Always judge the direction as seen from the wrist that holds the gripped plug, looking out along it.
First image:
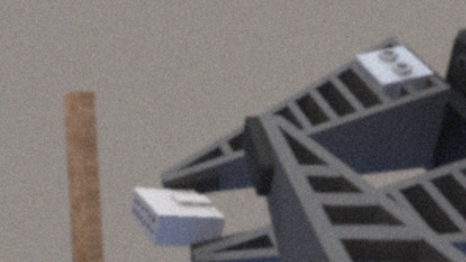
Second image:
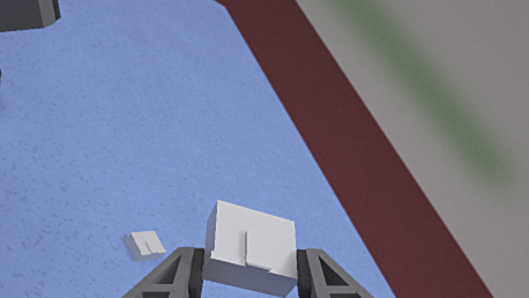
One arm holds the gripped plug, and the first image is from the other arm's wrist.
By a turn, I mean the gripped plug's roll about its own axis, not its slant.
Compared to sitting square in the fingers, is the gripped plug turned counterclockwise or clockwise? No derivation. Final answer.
Clockwise

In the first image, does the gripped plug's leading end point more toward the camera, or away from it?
Toward

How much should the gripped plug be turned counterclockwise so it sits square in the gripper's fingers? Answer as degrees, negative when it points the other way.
21.9
